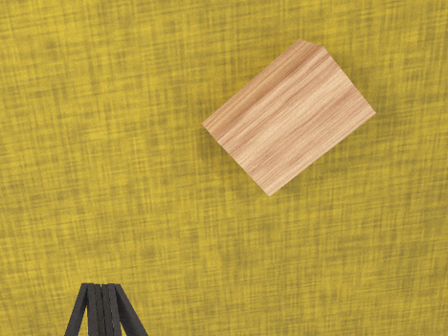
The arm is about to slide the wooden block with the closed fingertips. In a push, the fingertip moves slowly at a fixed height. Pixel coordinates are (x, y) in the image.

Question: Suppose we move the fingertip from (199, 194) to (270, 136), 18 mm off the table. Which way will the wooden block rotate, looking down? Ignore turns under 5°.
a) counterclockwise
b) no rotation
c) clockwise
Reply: b
